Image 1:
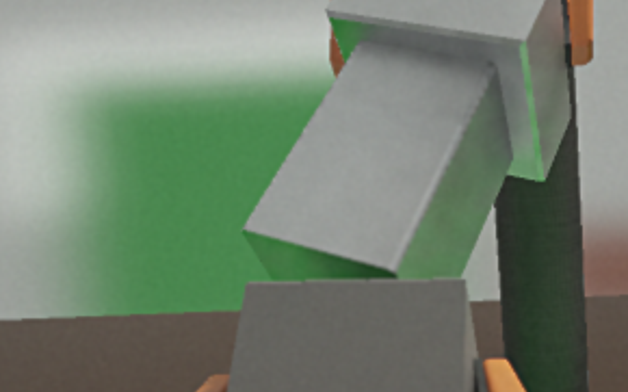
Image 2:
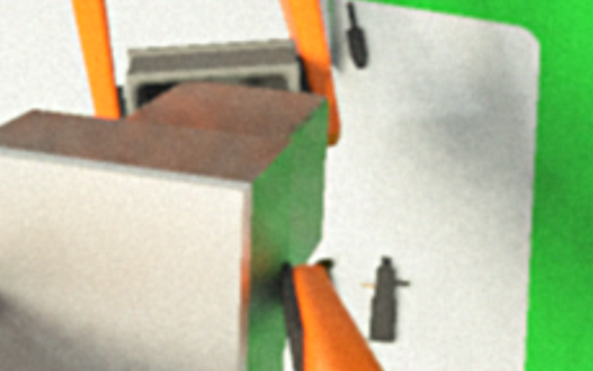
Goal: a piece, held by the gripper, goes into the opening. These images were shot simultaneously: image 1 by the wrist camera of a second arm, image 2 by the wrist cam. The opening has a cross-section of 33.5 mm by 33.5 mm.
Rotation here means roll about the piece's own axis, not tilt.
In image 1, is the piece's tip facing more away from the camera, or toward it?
Toward
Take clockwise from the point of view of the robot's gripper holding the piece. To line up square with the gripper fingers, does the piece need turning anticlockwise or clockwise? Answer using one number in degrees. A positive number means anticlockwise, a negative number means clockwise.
3
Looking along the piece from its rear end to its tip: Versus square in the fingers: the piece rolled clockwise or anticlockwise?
Clockwise
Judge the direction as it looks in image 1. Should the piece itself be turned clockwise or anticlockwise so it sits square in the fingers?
Clockwise
